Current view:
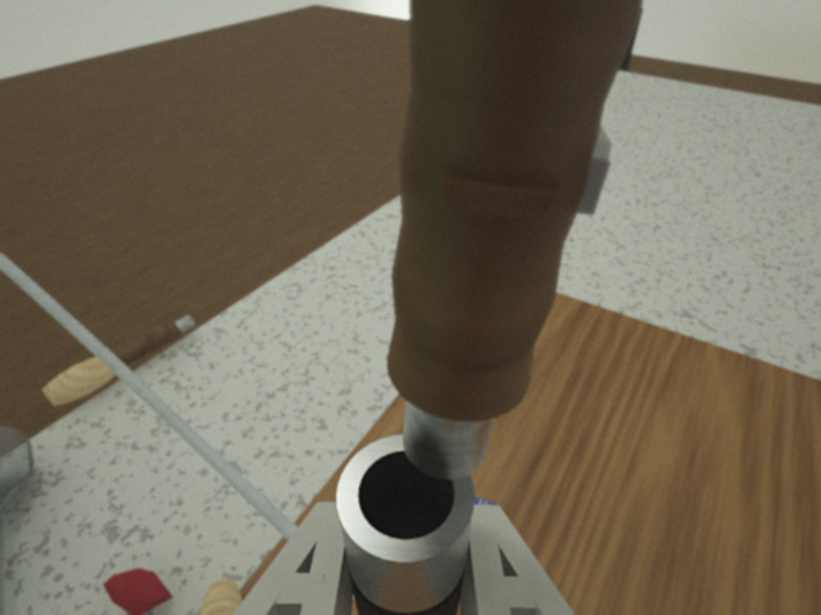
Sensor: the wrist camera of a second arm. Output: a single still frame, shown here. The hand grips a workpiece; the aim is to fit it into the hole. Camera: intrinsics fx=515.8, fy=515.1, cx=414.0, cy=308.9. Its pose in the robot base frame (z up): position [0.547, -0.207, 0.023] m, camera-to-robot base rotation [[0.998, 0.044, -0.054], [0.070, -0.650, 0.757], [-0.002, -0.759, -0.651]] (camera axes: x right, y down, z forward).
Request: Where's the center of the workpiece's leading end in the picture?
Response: (444, 444)

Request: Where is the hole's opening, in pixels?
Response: (406, 491)

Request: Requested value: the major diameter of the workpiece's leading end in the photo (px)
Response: 84 px

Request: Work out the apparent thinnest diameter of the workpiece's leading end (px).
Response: 68 px

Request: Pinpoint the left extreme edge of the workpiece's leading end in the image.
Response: (402, 441)

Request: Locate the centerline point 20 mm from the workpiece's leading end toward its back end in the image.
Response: (476, 257)

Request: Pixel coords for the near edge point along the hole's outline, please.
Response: (403, 539)

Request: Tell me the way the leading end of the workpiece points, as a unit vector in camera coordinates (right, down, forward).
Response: [-0.07, 0.79, 0.61]

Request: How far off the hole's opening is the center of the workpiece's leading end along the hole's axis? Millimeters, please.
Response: 2.6 mm

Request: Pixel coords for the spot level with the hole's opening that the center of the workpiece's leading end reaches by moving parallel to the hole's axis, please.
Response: (443, 461)

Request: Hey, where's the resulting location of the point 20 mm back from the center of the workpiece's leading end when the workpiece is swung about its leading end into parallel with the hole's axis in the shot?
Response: (456, 264)

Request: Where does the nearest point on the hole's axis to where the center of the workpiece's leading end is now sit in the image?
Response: (405, 475)

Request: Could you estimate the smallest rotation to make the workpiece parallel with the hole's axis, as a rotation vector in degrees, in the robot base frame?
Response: [3, -4, 0]

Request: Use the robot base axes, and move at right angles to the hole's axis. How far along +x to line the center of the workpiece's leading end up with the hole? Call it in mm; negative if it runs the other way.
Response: -3.2

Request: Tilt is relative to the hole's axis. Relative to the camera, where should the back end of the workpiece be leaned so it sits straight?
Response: Toward the camera

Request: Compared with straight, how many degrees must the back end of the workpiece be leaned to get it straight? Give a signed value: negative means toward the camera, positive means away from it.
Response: -3°

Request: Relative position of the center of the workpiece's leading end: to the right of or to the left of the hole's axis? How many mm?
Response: right, 3.3 mm

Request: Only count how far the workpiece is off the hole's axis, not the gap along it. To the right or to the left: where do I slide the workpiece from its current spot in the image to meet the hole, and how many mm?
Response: To the left, 3.3 mm

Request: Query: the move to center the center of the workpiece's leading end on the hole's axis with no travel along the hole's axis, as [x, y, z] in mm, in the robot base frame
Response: [-3.2, -3.4, 0.0]

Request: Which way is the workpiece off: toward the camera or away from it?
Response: Away from the camera, 3.3 mm.

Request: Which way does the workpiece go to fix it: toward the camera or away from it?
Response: Toward the camera, 3.3 mm.
